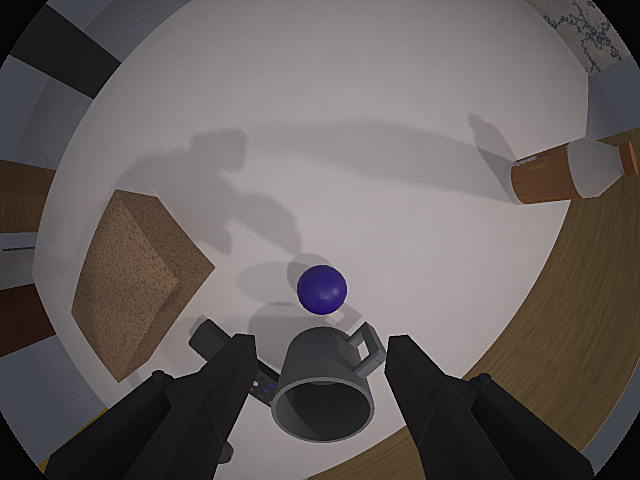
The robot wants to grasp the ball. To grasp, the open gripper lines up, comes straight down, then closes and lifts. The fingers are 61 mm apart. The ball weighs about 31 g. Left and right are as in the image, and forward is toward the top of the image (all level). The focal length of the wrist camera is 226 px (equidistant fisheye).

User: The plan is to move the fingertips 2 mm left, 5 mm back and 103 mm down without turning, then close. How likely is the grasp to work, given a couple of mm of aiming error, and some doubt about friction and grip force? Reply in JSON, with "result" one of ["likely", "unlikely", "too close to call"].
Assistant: {"result": "too close to call"}
